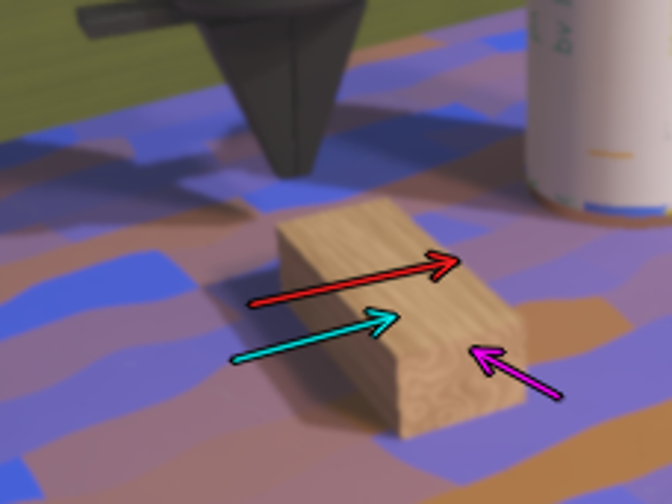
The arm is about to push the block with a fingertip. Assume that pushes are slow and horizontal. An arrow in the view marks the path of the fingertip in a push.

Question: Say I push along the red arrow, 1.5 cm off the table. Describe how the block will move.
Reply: It slides, and turns clockwise by about 55° (seen from above).
